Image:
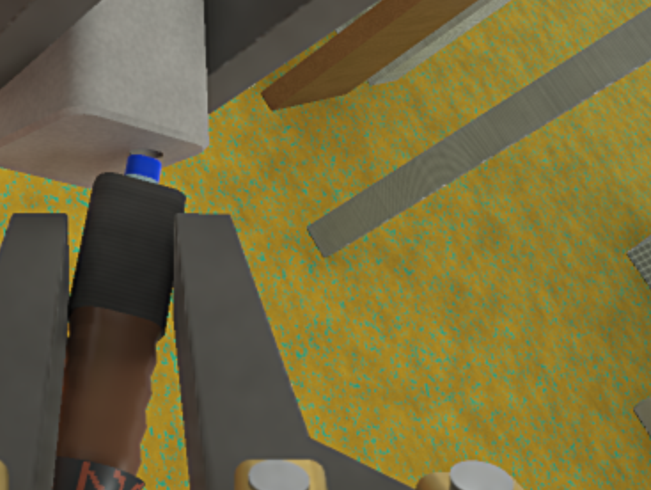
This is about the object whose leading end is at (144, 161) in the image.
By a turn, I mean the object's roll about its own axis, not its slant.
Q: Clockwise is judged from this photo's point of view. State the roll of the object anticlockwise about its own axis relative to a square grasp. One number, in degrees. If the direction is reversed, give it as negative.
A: -13

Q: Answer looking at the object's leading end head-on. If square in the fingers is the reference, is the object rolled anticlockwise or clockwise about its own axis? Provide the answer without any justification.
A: Anticlockwise

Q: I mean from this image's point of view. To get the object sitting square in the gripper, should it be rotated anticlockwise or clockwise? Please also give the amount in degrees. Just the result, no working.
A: 13 degrees anticlockwise

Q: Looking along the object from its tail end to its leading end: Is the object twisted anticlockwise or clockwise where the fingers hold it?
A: Clockwise
